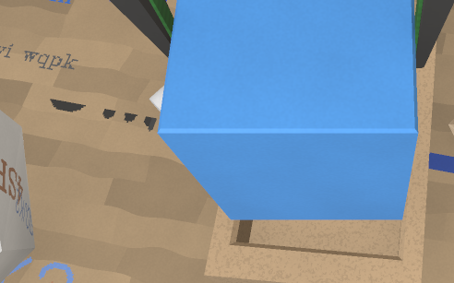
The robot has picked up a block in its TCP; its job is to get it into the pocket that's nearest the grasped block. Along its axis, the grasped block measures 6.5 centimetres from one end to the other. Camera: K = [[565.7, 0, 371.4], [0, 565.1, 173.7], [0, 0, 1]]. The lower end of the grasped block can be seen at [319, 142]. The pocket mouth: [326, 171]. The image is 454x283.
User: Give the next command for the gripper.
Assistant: Roll the block 5 degrees clockwise, as seen from its top. Move the block 3 mm towards the camera. Then slide it straight in.
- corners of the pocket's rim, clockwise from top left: [262, 97], [410, 108], [398, 255], [234, 240]
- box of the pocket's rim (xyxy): [234, 97, 410, 255]
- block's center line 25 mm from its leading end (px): [311, 106]
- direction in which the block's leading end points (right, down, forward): [0.00, 0.35, 0.94]
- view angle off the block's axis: 24 degrees
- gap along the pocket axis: 20 mm
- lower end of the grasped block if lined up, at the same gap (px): [320, 148]
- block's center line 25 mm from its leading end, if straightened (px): [310, 104]
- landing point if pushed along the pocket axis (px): [325, 165]
